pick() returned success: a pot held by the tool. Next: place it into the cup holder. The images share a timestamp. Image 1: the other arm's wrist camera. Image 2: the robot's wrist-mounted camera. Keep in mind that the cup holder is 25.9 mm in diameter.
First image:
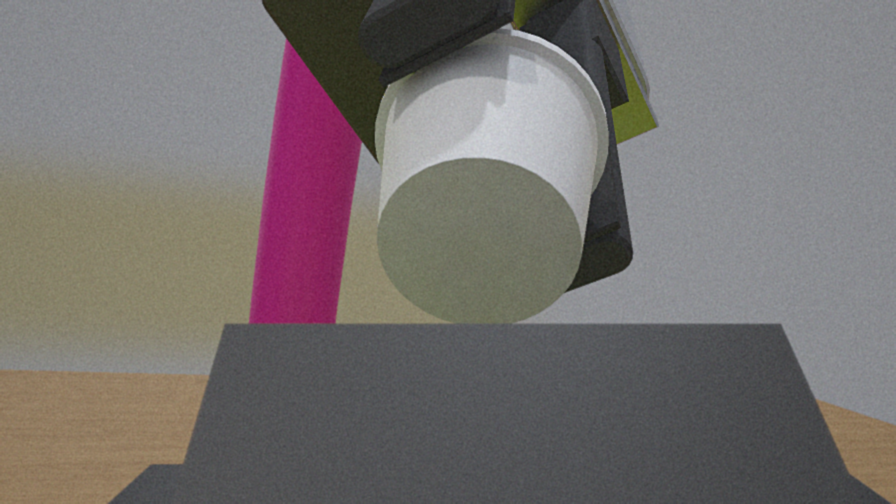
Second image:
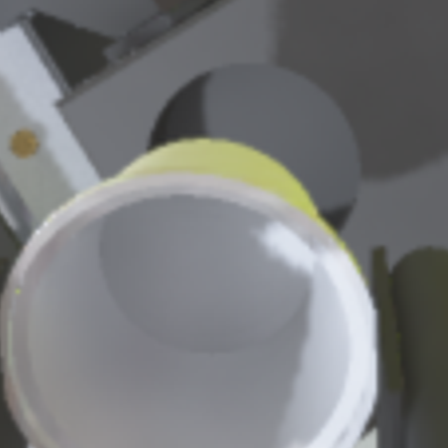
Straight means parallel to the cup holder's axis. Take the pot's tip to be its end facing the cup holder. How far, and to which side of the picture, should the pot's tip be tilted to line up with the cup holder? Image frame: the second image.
7° to the right
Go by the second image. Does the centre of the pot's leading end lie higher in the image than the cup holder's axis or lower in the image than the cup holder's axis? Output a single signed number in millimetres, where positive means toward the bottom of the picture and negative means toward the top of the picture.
2
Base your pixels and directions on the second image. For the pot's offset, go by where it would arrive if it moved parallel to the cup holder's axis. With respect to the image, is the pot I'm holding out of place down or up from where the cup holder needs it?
down
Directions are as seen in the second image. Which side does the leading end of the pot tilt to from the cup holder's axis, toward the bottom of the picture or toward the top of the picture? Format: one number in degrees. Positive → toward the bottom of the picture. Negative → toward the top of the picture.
-3
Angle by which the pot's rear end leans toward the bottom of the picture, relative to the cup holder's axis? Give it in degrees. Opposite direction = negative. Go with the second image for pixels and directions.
3
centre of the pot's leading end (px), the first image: (478, 248)
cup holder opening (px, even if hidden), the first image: (471, 451)
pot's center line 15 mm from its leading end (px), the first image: (485, 183)
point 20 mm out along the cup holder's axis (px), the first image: (466, 301)
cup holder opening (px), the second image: (252, 169)
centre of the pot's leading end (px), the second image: (207, 251)
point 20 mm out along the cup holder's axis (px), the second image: (223, 213)
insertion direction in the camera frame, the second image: [0.10, -0.12, 0.99]
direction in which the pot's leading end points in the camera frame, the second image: [-0.01, -0.17, 0.99]
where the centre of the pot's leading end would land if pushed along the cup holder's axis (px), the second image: (249, 185)
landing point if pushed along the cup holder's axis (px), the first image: (487, 442)
